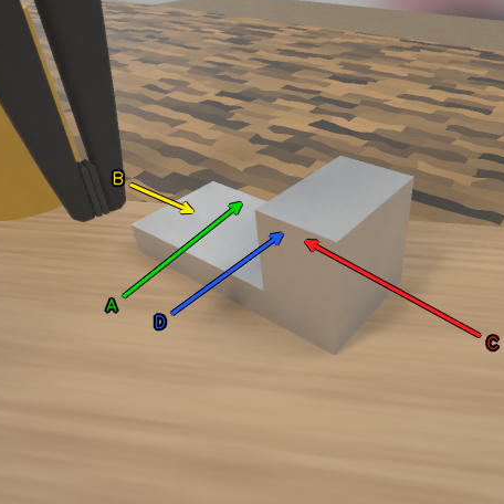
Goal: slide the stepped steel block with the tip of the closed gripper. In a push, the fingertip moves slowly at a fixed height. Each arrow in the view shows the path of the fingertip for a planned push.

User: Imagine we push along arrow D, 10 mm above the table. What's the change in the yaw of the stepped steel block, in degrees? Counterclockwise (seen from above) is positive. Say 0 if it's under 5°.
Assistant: -43
